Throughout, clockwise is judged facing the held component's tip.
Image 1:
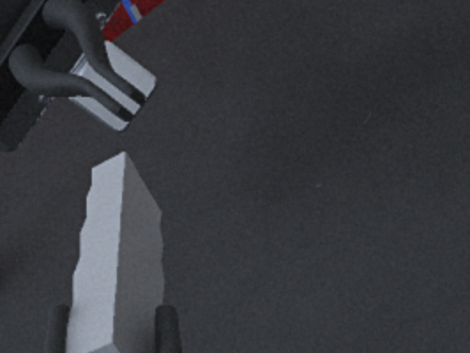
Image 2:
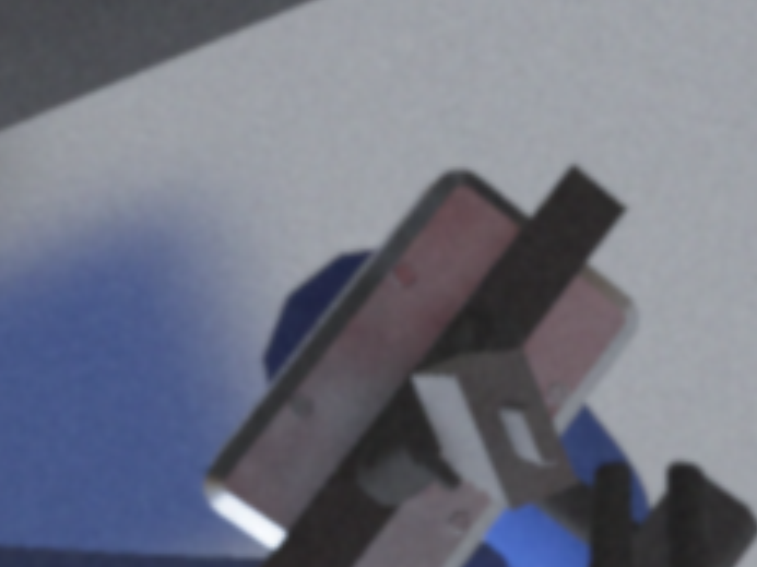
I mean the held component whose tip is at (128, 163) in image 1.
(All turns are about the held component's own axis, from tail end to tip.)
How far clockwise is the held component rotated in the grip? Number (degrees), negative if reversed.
30
